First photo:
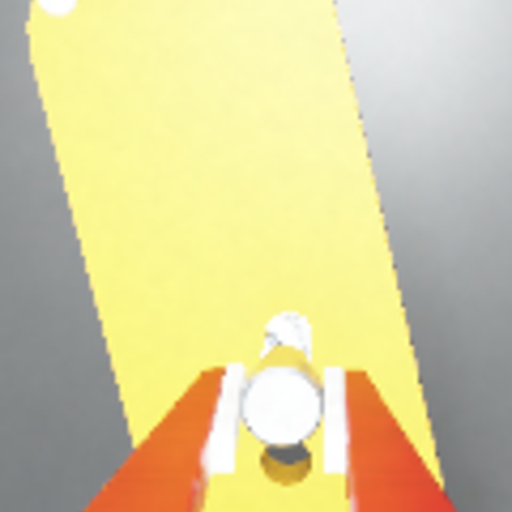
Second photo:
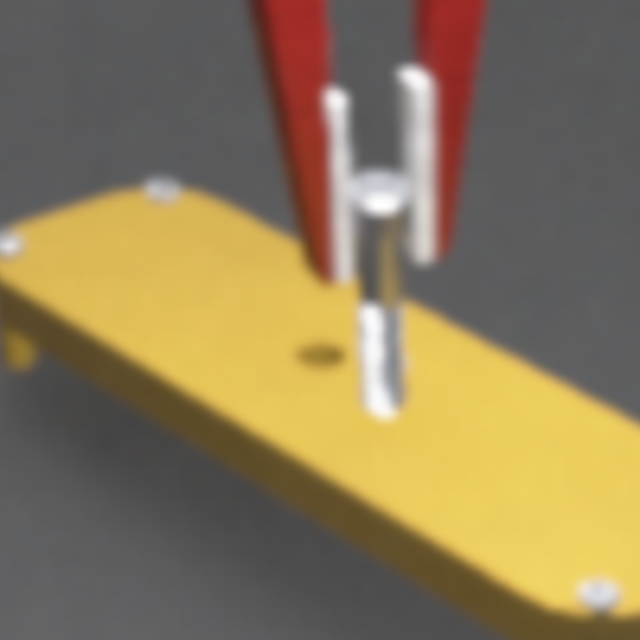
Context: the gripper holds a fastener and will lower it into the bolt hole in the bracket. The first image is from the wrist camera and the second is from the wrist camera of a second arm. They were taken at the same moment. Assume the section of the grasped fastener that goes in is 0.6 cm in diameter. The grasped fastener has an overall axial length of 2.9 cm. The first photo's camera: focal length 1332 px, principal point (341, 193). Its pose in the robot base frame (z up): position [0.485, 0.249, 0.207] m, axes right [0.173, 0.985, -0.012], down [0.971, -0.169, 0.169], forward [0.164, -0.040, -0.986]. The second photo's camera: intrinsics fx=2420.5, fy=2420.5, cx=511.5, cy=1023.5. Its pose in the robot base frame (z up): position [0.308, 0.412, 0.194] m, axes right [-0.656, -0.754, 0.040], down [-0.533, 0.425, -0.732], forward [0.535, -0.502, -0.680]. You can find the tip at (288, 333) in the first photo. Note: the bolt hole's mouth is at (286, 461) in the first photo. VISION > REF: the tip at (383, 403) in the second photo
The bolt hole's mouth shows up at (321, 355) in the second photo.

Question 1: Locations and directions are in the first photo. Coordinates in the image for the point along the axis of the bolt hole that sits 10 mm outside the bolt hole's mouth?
(282, 490)
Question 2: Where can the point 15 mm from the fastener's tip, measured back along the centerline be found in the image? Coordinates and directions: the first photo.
(285, 369)
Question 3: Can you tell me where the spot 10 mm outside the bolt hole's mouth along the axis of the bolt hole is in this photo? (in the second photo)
(320, 286)
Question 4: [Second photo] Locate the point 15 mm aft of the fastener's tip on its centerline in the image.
(380, 295)
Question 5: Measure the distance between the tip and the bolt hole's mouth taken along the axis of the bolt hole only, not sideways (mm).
1.9 mm
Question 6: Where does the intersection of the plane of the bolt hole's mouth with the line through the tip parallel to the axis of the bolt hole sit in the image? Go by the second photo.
(383, 416)
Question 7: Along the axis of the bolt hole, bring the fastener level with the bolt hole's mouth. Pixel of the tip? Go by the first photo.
(289, 329)
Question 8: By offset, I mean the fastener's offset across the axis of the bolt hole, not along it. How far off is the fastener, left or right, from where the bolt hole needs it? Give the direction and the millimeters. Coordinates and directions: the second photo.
8.2 mm right
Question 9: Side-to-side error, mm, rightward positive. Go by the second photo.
8.2 mm
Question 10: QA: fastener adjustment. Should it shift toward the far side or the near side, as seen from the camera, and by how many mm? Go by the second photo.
Far side, 16.4 mm
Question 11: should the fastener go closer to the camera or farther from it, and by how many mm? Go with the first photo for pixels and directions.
farther from the camera, 18.2 mm
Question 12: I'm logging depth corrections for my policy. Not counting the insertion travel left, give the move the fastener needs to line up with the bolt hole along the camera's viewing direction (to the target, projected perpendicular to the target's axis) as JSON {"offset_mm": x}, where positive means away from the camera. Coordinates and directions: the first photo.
{"offset_mm": 18.2}
